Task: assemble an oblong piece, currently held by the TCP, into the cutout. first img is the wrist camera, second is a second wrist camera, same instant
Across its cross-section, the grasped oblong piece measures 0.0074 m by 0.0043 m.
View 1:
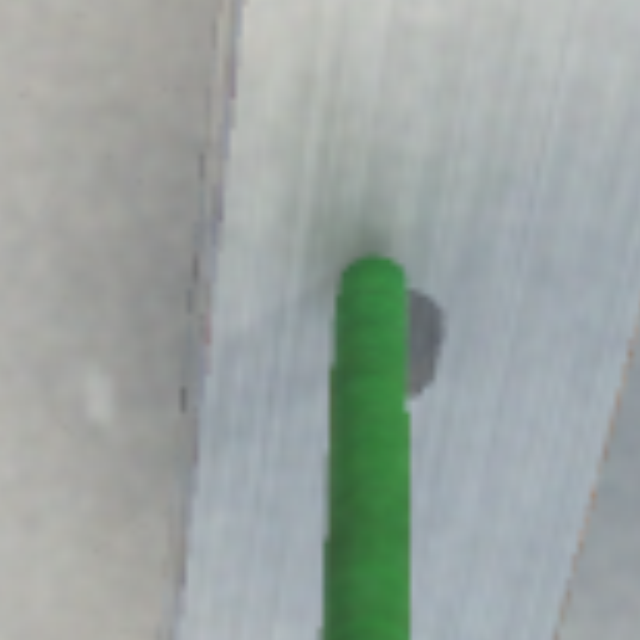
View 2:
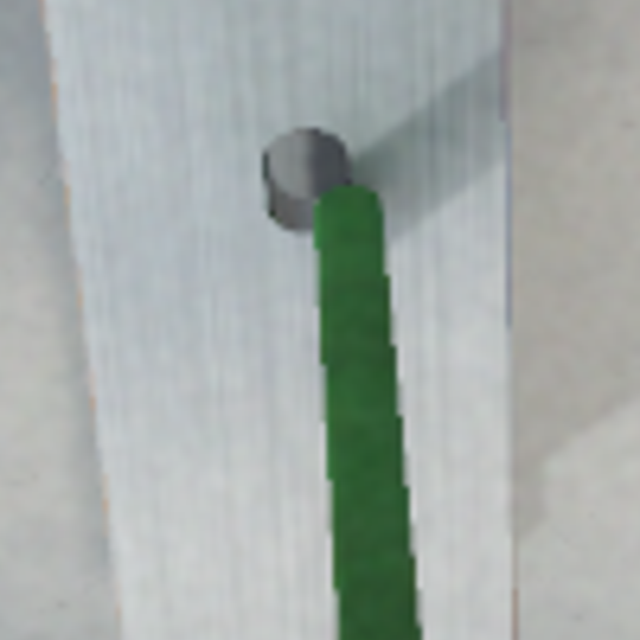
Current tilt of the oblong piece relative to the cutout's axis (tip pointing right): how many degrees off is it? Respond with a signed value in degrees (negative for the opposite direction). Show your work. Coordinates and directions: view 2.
Tip at (348, 224)
20 mm back along its center line: (368, 490)
If it were straight, that would be at (341, 481)
The difference has a component of 26.8 px right
At about 18.34 px/mm, that's 26.8 / 18.34 = 1.5 mm
Its tail end leans asin(1.5 / 20) = 4° that way, so its tip points left
So: -4

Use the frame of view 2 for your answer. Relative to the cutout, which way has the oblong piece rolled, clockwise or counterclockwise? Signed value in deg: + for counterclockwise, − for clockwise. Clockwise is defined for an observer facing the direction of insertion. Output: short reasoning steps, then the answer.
Across its tip, its midline runs from (314, 227) to (382, 221)
Matched to the cutout, that would run from (314, 227) to (382, 221)
So it's rolled about 0°
So: 0

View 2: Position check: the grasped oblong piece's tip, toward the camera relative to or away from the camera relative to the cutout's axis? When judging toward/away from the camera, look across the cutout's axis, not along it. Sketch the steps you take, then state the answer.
View 2: tip at (348, 224), cutout at (308, 182)
View 1: tip at (369, 306), cutout at (398, 348)
Let g be the gap along the axis, d the offset away from view 2's camera, and s the offset to the right in view 2
s ≈ 2.6 mm
In view 2 it looks 2.5 mm out along the axis: 0.66 g + 0.75 d - 0.01 s = 2.5
In view 1 it looks -2.9 mm out along the axis: 0.55 g - 0.79 d - 0.26 s = -2.9
Solving: g = 0.4 mm, d = 3.1 mm
So: Away

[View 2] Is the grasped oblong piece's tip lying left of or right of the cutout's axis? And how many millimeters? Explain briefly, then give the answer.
Tip at (348, 224), cutout at (308, 182)
Gap along the axis ≈ 0.4 mm
Pushed straight in, it lands at (348, 220)
Its miss has a component of 41.6 px right
Scale that way ≈ 16.19 px/mm
Offset = 41.6 / 16.19 = 2.6 mm
So: 2.6 mm right
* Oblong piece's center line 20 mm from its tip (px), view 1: (367, 479)
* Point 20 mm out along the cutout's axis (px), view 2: (296, 435)
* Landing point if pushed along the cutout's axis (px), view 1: (369, 303)

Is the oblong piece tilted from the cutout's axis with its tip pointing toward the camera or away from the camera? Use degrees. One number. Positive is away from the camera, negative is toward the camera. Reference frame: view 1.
3

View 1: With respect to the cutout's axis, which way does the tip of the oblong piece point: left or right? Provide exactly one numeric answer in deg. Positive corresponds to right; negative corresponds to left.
3

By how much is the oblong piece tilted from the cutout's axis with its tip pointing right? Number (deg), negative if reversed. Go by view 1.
3
